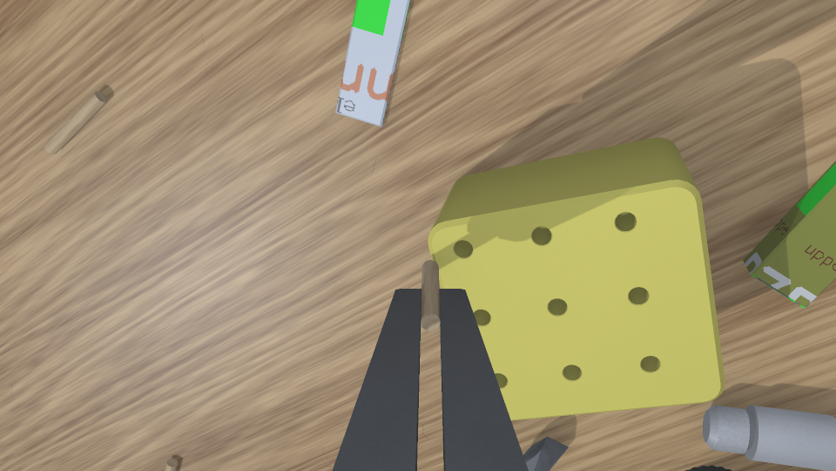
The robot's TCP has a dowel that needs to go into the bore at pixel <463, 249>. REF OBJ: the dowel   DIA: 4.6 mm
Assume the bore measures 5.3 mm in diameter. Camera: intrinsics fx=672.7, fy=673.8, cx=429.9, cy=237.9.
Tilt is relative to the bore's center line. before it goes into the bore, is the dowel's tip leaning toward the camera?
no
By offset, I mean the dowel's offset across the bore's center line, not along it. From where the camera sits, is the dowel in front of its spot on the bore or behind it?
behind
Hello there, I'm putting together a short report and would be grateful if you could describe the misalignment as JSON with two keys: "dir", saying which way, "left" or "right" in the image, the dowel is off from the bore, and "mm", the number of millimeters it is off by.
{"dir": "left", "mm": 6}
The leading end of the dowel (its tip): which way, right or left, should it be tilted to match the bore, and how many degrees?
Right, 9.5°
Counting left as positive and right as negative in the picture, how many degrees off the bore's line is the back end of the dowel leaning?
-9.5°
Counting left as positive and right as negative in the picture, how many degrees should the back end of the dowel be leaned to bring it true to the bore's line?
9.5°
